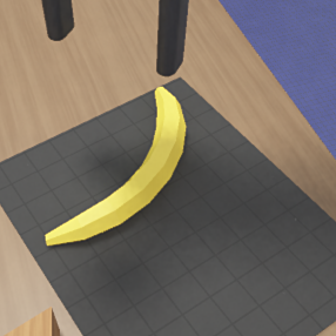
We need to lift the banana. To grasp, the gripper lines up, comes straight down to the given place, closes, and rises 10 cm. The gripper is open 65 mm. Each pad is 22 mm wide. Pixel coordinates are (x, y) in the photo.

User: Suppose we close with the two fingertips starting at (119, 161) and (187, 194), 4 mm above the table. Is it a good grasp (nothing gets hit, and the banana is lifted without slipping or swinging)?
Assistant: Yes
